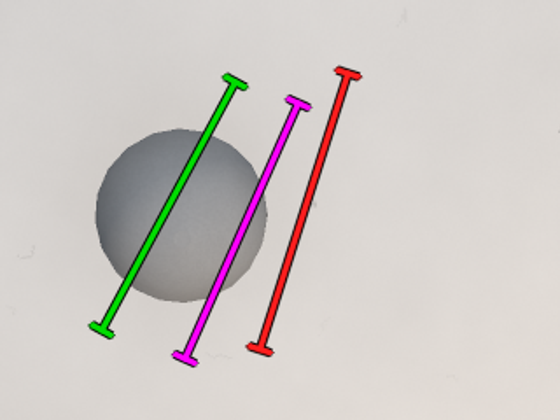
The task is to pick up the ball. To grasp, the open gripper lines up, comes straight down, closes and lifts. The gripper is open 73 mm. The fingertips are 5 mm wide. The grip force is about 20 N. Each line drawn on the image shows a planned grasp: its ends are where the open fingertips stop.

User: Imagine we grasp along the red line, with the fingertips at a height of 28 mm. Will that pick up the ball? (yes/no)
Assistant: no
